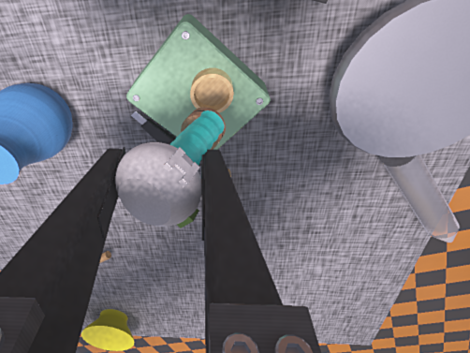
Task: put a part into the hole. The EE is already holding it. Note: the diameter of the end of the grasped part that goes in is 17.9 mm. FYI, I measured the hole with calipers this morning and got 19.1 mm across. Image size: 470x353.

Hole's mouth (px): x=211, y=94
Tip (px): x=207, y=124
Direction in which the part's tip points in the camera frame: [0.42, -0.54, 0.73]
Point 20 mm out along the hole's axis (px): x=211, y=111
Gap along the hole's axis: 30.4 mm
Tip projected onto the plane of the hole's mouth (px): x=208, y=97

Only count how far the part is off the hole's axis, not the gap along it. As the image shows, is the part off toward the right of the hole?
No

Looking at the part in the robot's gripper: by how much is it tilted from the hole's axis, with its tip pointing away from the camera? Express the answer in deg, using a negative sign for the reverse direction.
0

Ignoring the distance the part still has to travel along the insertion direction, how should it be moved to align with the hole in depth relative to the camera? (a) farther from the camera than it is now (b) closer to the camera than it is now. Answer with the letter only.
b

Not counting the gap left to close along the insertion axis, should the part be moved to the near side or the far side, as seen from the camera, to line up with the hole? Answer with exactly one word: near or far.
near

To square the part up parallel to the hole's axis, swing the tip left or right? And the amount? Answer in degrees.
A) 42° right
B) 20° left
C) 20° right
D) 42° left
B

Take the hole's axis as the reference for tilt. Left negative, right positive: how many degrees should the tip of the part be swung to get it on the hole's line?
-20°
